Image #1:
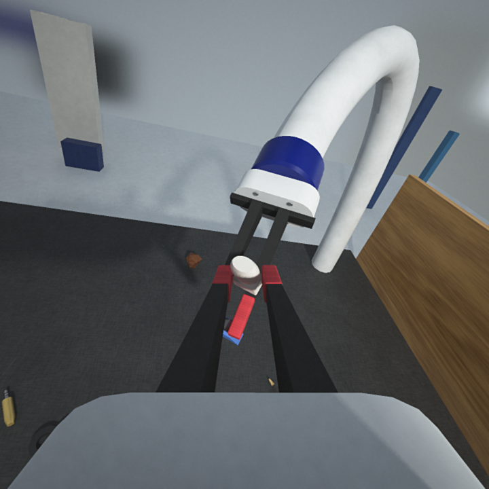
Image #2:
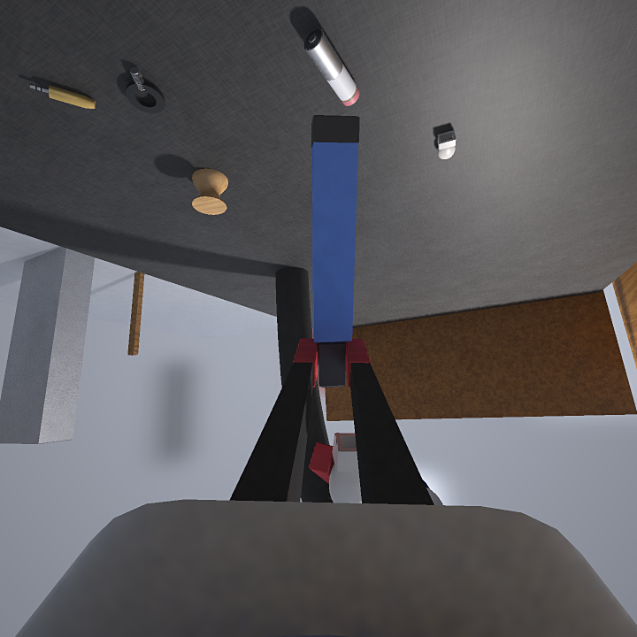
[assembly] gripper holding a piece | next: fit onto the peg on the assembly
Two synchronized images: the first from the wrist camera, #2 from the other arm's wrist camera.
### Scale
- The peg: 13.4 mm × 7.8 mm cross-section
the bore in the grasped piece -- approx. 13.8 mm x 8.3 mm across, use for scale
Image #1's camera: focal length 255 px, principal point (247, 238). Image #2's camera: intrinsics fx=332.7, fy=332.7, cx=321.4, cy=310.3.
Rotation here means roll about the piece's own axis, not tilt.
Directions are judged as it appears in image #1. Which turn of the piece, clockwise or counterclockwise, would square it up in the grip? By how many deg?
30° counterclockwise
